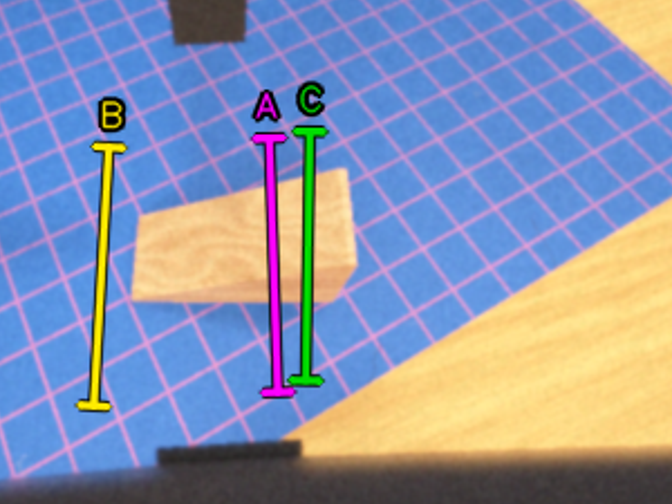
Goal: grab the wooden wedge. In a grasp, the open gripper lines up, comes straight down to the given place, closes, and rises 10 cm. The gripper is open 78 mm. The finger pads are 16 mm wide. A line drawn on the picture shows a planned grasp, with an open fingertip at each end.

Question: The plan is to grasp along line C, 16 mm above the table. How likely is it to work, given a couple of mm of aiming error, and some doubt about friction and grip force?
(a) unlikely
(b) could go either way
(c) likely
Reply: c
